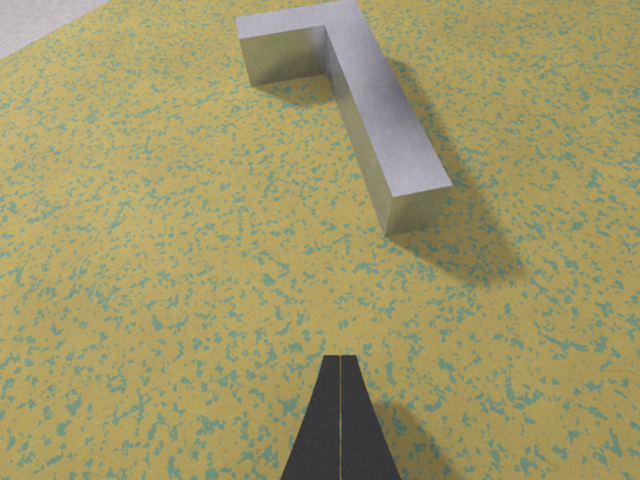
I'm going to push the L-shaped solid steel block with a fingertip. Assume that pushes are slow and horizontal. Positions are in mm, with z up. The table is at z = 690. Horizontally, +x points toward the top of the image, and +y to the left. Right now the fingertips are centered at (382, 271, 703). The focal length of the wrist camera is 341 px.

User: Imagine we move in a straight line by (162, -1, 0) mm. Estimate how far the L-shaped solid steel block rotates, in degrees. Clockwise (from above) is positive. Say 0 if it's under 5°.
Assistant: 0

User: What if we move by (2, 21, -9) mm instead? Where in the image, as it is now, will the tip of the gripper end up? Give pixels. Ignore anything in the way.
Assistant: (283, 361)

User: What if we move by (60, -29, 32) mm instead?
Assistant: (416, 165)
